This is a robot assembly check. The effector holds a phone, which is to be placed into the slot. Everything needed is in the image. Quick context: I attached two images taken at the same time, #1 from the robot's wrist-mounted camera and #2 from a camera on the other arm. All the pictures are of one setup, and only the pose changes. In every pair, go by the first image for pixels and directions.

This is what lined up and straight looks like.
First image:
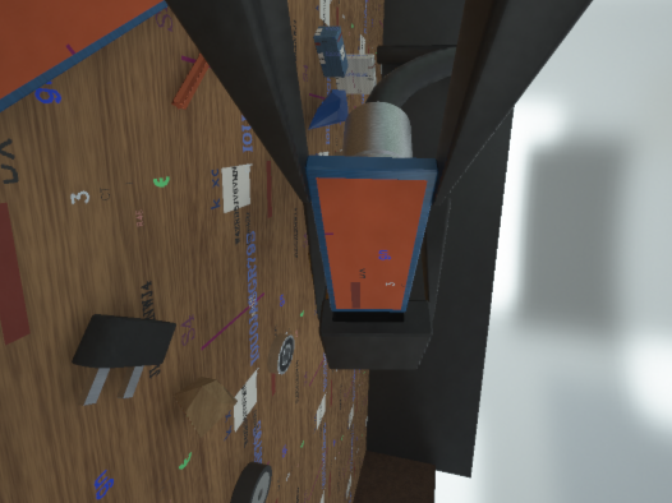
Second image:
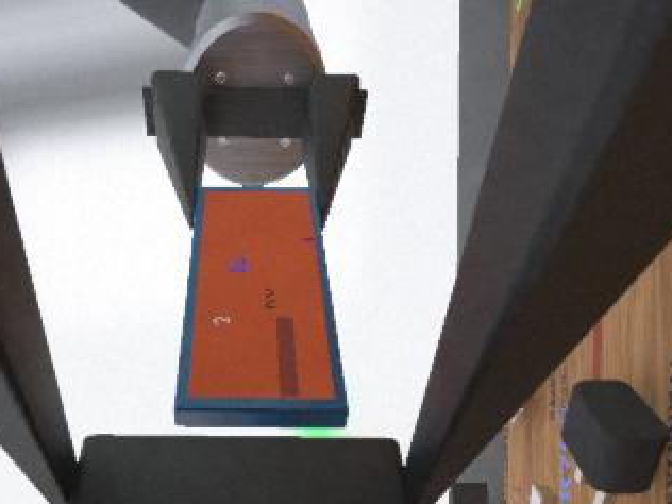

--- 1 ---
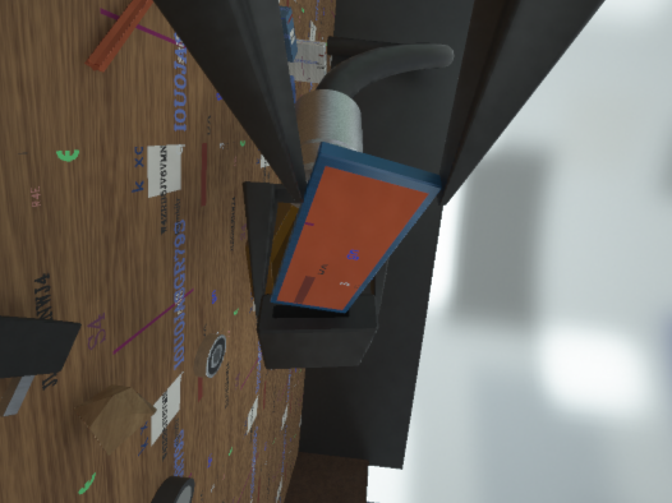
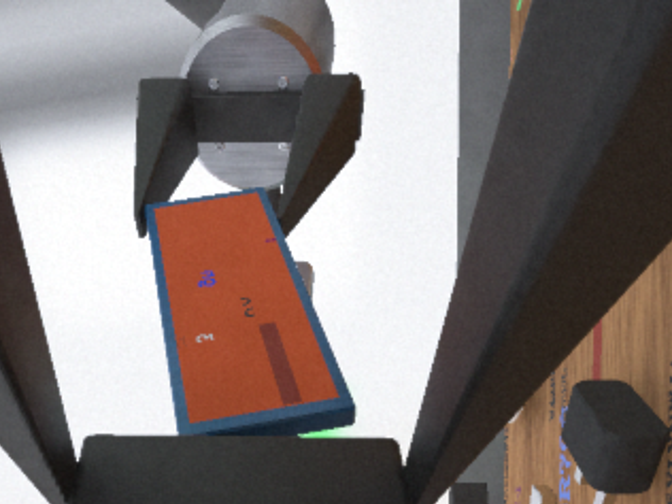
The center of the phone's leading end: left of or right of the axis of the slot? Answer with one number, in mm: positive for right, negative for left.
-2
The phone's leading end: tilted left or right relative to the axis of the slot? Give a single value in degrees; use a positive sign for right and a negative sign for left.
-10.1
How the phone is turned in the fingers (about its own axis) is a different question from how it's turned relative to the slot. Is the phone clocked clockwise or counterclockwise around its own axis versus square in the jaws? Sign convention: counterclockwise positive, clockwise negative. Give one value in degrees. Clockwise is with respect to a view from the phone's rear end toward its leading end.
0.1
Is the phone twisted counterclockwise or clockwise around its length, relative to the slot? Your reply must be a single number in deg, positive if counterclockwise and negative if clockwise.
-4.7
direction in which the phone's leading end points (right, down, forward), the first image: [-0.36, 0.62, 0.70]

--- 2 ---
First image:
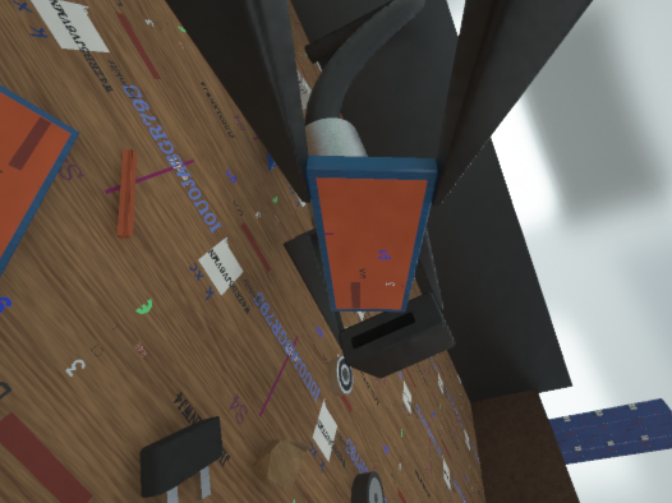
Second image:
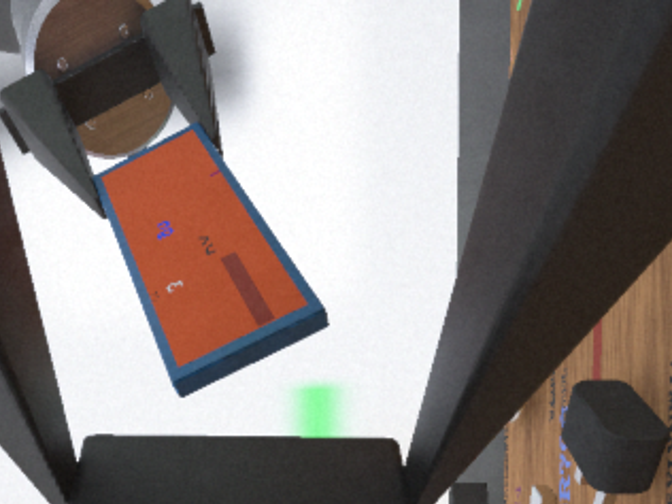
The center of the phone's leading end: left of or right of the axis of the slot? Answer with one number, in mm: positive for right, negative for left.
0
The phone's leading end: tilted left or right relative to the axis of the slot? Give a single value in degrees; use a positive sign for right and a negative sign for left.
-17.7
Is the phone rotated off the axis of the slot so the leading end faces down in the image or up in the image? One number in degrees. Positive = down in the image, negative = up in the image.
7.0
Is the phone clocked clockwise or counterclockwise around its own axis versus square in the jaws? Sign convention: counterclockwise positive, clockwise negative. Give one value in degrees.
0.0
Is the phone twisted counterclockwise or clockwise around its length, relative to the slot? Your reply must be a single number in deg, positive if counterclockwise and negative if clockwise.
-18.0
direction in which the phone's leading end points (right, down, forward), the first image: [-0.04, 0.66, 0.75]
